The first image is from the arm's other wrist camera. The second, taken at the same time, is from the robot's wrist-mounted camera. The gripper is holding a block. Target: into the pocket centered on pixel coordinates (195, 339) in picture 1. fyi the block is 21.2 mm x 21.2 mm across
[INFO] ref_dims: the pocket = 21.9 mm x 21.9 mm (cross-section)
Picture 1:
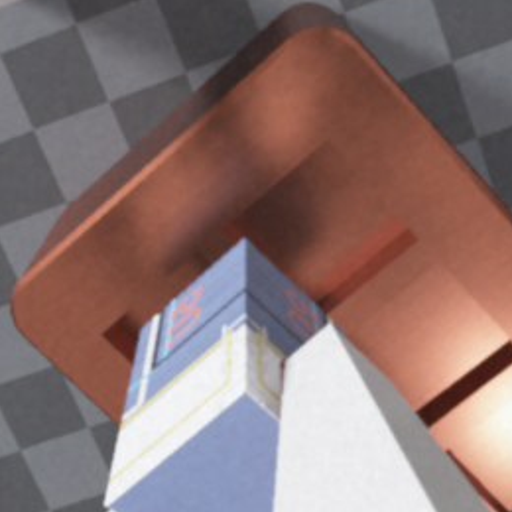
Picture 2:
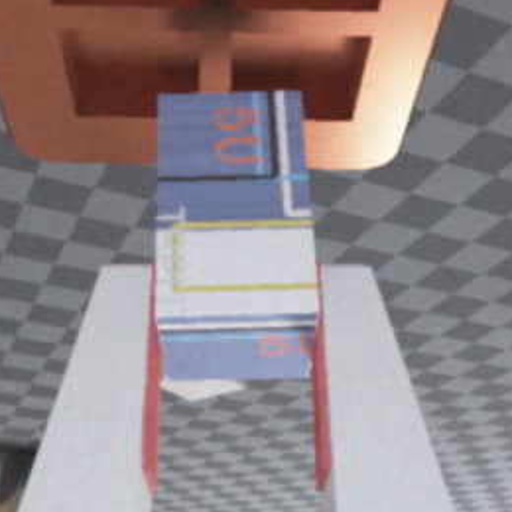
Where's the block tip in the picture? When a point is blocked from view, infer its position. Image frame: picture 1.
x=243, y=330
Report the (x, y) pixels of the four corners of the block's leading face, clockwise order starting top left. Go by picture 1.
x=141, y=328, x=244, y=237, x=344, y=331, x=241, y=416
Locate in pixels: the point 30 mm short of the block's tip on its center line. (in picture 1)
x=242, y=463
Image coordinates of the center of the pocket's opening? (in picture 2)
x=296, y=80
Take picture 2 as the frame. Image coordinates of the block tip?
x=230, y=137
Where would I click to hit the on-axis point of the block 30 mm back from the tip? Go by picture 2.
x=235, y=302
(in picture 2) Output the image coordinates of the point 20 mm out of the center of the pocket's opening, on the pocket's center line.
x=299, y=182
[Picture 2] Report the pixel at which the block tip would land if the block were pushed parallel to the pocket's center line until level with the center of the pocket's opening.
x=230, y=80
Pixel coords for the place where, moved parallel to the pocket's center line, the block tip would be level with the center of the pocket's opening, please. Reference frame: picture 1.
x=244, y=297
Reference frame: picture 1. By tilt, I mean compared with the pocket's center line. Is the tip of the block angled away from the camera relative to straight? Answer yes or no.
no
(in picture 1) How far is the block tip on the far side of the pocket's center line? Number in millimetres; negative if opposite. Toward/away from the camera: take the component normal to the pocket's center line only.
-8.1
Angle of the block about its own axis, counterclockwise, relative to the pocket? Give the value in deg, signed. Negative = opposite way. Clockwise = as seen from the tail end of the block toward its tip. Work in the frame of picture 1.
2
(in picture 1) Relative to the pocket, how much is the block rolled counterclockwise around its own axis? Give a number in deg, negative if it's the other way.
2
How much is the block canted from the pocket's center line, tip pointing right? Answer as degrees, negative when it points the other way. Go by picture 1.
-1
